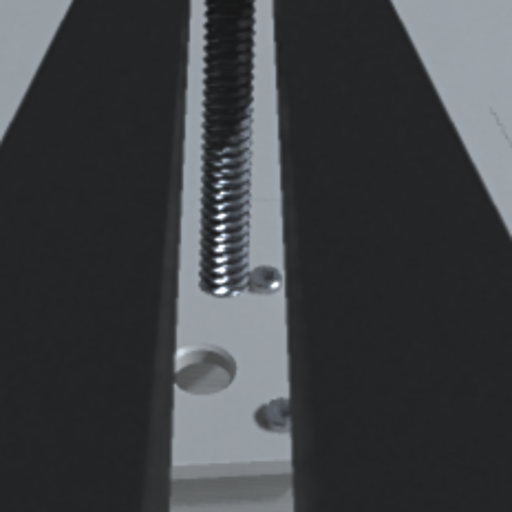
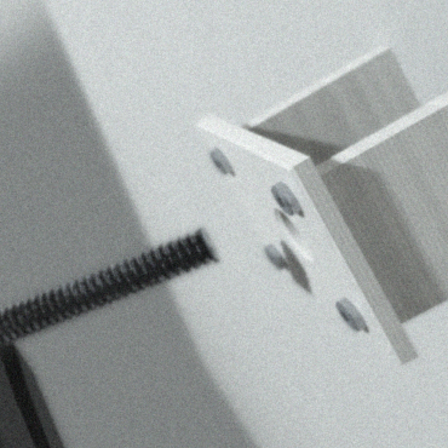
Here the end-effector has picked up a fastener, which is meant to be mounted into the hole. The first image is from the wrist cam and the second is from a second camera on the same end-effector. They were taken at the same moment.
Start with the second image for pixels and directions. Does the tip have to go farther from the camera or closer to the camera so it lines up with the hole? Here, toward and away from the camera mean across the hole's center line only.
closer
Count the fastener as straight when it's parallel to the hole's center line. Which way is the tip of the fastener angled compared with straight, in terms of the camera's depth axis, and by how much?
Toward the camera, 11°
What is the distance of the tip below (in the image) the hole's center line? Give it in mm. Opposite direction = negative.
-4.1
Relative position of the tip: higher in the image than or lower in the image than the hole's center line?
higher
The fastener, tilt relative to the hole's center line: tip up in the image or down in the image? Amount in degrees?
down, 8°
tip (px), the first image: x=223, y=286
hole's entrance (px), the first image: x=201, y=368
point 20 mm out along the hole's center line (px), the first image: x=199, y=235
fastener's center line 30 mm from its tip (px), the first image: x=229, y=43
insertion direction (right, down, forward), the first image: [0.00, 0.89, 0.46]
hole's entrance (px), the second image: x=293, y=234
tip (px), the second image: x=212, y=243
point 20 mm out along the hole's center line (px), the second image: x=160, y=307
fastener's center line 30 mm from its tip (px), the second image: x=23, y=318
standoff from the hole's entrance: 9.2 mm
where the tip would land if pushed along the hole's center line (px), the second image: x=272, y=210
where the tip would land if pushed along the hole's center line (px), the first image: x=223, y=345
